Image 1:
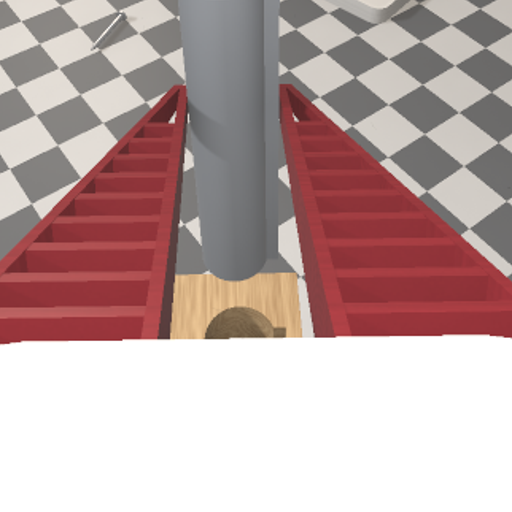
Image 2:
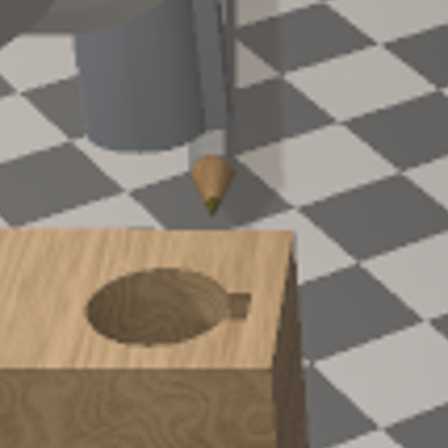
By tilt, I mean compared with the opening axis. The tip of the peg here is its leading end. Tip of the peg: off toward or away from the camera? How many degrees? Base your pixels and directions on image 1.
Toward, 3°

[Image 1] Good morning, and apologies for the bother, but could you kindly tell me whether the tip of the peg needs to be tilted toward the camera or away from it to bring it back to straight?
Away

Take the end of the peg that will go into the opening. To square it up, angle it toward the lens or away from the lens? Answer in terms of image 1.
Away from the lens

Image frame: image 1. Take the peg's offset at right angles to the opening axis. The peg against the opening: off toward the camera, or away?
away

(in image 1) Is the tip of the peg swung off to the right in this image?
Yes.

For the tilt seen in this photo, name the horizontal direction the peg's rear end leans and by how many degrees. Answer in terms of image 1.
Left, 2°

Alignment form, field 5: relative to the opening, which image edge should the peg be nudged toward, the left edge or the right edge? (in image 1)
Right edge

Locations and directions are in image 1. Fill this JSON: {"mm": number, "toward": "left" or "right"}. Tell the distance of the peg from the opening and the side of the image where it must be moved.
{"mm": 1.7, "toward": "right"}

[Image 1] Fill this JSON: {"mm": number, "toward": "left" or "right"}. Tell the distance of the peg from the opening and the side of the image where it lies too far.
{"mm": 1.7, "toward": "left"}
